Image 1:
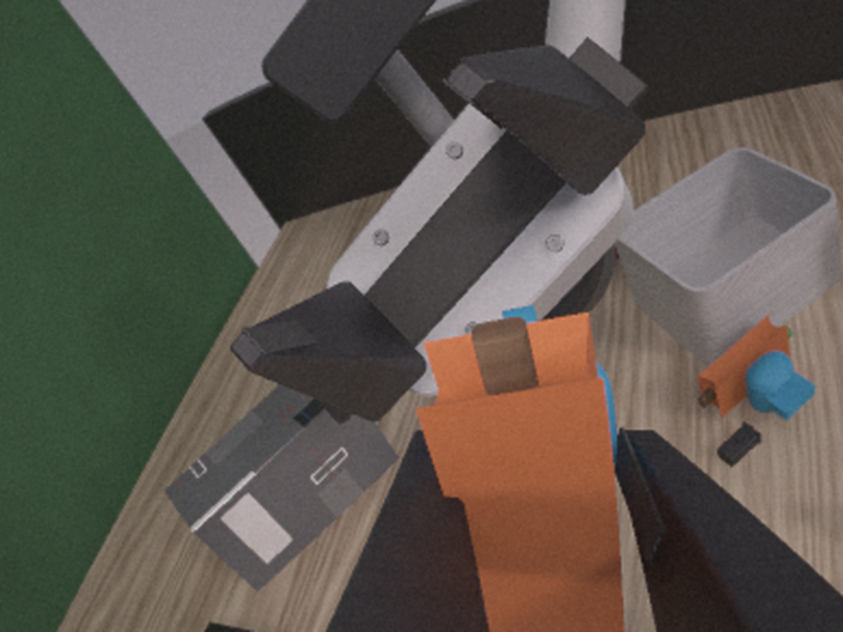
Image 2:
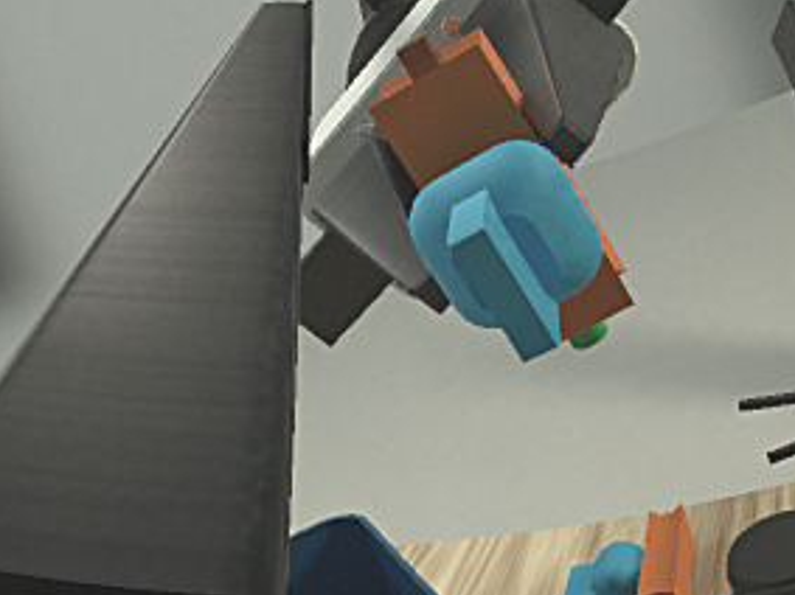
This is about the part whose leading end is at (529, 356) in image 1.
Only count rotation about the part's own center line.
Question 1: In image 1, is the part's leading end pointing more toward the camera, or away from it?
away
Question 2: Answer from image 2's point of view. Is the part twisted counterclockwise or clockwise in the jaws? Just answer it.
clockwise
